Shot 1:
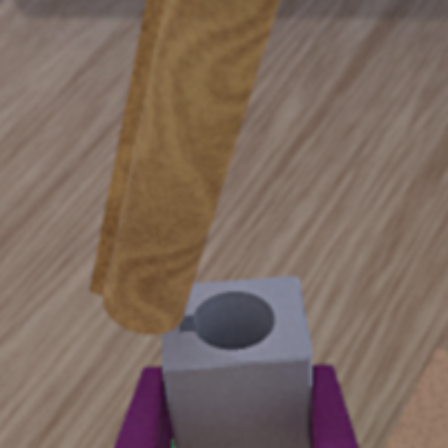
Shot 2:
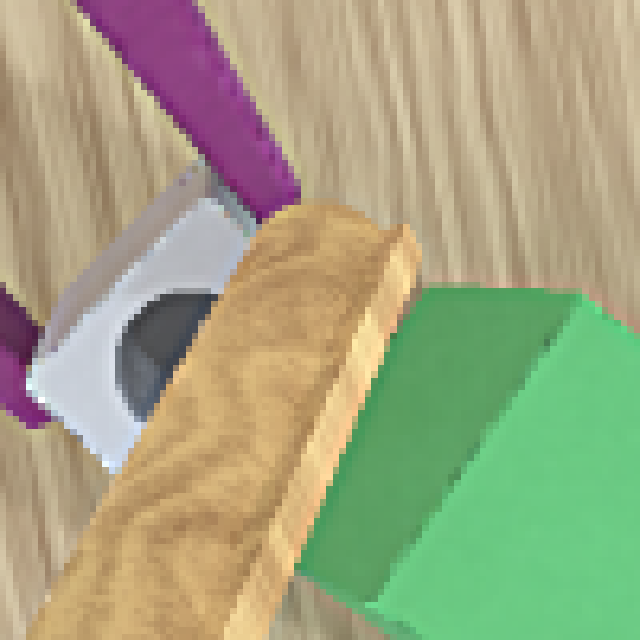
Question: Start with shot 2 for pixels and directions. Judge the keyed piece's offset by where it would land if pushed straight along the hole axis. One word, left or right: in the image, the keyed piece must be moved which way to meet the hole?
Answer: left
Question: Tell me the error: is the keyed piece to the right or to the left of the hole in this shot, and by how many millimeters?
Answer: To the right, 10.8 millimeters
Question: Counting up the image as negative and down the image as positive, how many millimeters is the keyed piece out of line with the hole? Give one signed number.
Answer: -8.6 mm
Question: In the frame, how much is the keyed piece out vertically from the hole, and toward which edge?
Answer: 8.6 mm, toward the top edge
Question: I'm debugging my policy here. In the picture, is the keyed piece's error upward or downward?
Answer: Upward
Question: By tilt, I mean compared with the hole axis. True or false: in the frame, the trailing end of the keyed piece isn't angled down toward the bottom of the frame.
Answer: False
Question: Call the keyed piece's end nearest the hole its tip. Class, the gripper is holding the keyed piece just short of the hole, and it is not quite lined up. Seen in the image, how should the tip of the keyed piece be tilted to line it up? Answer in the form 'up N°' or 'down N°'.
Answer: down 12°
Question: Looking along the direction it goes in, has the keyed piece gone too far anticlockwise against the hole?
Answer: No
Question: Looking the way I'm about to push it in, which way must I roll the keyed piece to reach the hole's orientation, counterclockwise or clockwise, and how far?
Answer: Counterclockwise, 20°.
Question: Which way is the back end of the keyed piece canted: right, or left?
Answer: It's canted left.
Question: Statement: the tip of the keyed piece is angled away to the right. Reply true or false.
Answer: true
